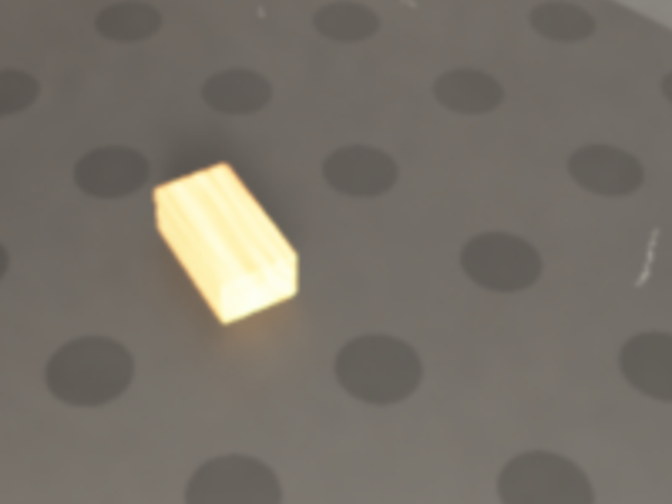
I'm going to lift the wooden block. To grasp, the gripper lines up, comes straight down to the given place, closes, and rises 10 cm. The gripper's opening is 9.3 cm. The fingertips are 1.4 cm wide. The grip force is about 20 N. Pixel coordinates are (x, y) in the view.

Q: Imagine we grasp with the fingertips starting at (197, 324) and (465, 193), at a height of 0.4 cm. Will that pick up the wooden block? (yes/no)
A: no
